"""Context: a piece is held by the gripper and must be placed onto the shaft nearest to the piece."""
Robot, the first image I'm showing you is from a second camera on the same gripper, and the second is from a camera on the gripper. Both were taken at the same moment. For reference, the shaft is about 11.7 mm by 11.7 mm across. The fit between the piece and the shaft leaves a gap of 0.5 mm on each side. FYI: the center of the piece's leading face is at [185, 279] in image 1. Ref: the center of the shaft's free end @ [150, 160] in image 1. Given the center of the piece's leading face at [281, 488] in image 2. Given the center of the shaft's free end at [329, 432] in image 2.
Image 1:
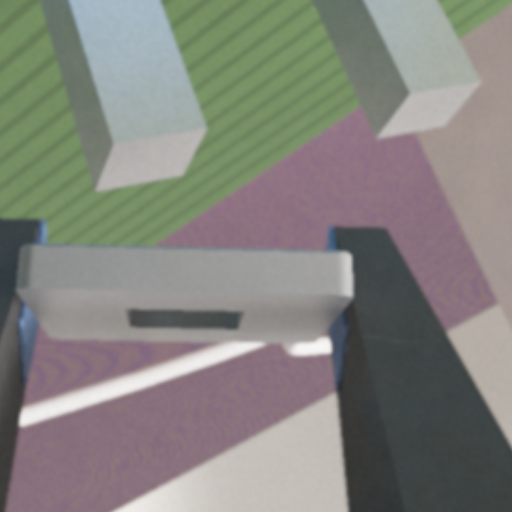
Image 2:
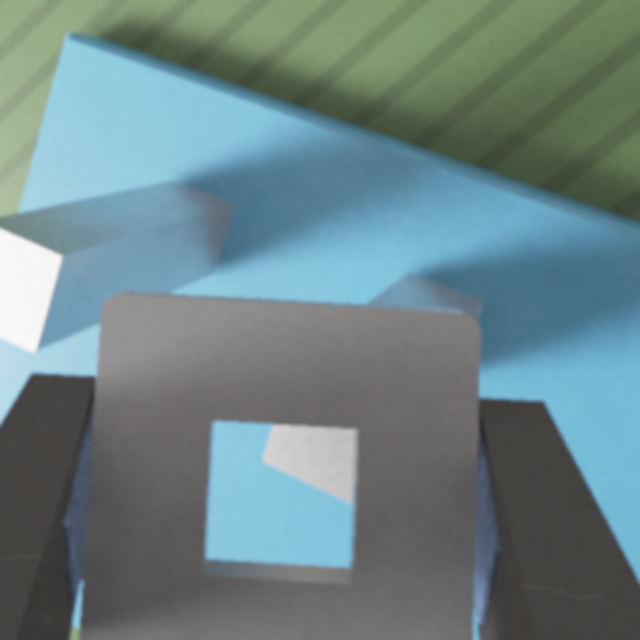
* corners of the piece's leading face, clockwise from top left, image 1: [18, 242], [353, 250], [314, 308], [54, 302]
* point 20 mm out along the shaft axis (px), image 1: [202, 319]
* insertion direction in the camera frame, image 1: [-0.33, -0.78, 0.53]
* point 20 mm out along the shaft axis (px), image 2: [258, 506]
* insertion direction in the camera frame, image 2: [0.36, 0.01, 0.93]
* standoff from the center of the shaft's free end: 15.2 mm
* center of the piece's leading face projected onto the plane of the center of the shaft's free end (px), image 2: [332, 434]
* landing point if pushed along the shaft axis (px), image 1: [147, 161]
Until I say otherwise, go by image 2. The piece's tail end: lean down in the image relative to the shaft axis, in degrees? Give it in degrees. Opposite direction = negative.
-7
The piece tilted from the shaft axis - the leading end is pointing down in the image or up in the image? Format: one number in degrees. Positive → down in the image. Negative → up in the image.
7
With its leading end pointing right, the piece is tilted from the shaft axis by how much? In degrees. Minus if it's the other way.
-20
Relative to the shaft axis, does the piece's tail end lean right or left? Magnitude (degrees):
20 deg right
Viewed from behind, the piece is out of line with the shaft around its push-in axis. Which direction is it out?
Counterclockwise
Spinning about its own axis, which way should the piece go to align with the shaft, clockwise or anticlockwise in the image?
It should go clockwise.
